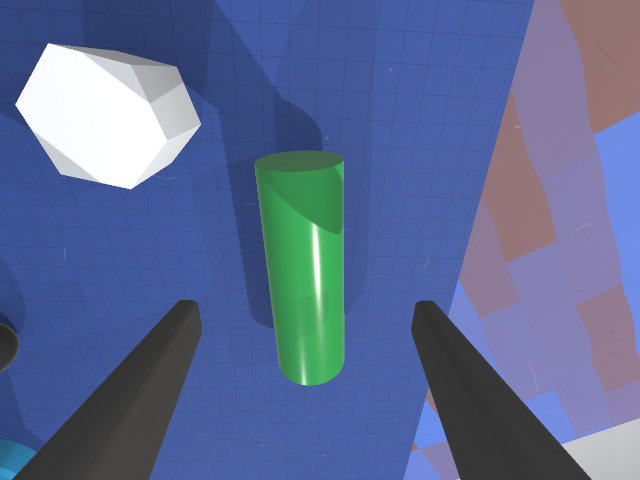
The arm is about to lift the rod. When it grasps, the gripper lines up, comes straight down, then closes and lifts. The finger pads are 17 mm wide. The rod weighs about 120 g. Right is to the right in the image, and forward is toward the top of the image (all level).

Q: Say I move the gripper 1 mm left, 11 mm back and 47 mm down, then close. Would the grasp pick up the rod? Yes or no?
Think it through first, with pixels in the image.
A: Open fingertips: (229, 272) and (384, 273)
Their height above the table: 19 mm
Way in: clear.
The fingers overlap it by 20 mm from their tips.
Width at the pads: 38 mm
Once gripped, the pads press on it head-on.
Weight: about 120 g
Center of mass: (306, 274), 0 mm horizontally from the middle of where it's gripped
The pads can hold that.
Answer: Yes

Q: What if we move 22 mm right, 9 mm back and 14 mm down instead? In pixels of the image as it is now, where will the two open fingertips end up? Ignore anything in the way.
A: (266, 309) and (453, 310)

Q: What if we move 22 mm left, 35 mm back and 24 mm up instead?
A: (134, 439) and (359, 437)
